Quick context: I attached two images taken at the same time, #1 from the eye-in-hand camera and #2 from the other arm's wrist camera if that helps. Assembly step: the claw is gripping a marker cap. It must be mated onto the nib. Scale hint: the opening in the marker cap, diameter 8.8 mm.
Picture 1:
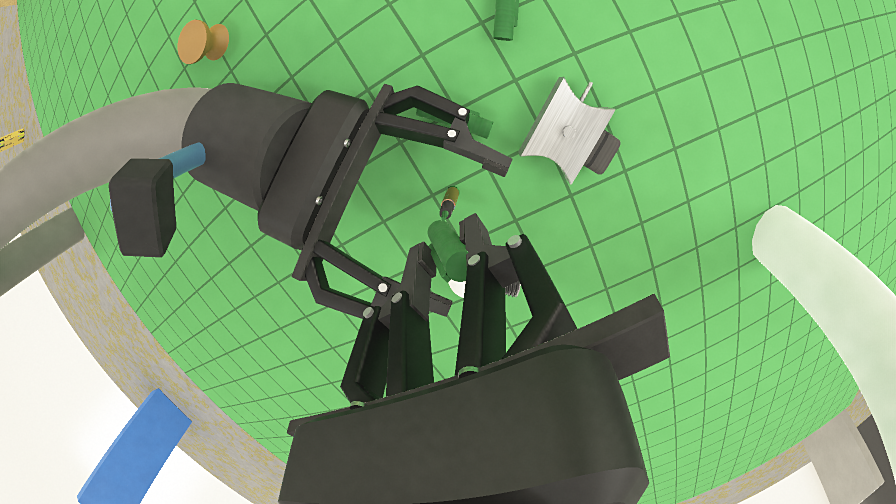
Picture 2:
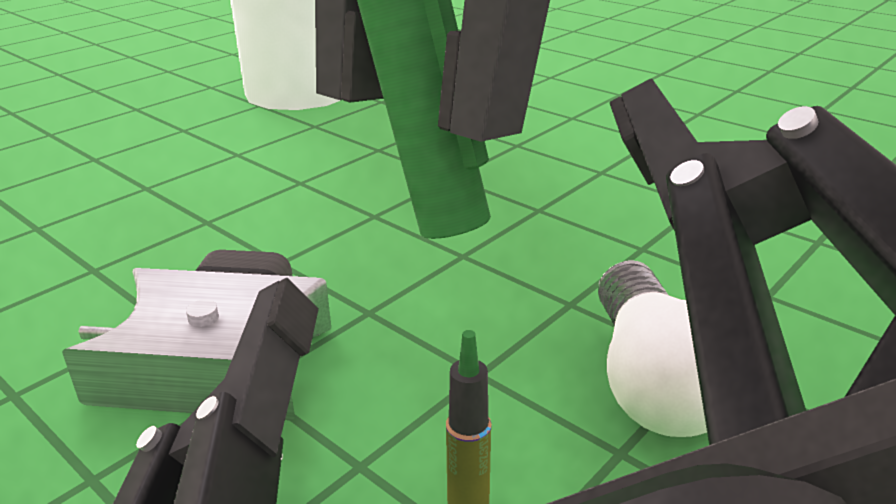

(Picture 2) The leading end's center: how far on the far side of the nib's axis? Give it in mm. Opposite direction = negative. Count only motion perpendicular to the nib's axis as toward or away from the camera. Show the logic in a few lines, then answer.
Picture 2: leading end at (455, 226), nib at (468, 333)
Picture 1: leading end at (439, 231), nib at (443, 219)
Let g be the gap along the axis, d the offset away from picture 2's camera, and s the offset to the right in picture 2
s ≈ -2.2 mm
In picture 2 it looks 17.9 mm out along the axis: 0.8 g + 0.6 d + 0.01 s = 17.9
In picture 1 it looks 0.3 mm across the axis (right is positive): 1.0 d - 0.01 s = 0.3
Solving: g = 22.2 mm, d = 0.3 mm
=> 0.3

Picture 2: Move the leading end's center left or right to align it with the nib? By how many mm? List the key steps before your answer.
Leading end at (455, 226), nib at (468, 333)
Gap along the axis ≈ 22.3 mm
Pushed straight on, it lands at (456, 332)
Its miss has a component of 12.2 px left
Scale that way ≈ 5.46 px/mm
Offset = 12.2 / 5.46 = 2.2 mm
=> right, 2.2 mm

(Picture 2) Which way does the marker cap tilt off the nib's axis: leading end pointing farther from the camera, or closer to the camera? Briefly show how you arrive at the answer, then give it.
If it were straight, the marker cap would be seen about 61° from end-on
It's seen about 76° from end-on
Its tail end leans 76 - 61 = 15° farther from the camera, so its leading end points closer to the camera
=> closer

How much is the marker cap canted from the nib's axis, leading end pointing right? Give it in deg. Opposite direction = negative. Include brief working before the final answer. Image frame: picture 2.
Leading end at (455, 226)
30 mm back along its center line: (410, 47)
If it were straight, that would be at (454, 49)
The difference has a component of 46.2 px left
At about 6.54 px/mm, that's 46.2 / 6.54 = 7.1 mm
Its tail end leans asin(7.1 / 30) = 14° that way, so its leading end points right
=> 14
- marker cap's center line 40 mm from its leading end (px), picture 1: (456, 259)
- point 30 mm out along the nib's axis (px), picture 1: (435, 241)
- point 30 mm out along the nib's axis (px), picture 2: (469, 186)
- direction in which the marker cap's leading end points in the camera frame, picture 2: [0.24, 0.93, 0.27]
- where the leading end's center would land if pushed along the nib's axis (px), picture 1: (445, 215)

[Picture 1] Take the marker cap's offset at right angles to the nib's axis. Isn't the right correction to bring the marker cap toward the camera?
No

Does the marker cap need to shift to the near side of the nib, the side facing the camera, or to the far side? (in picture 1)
far
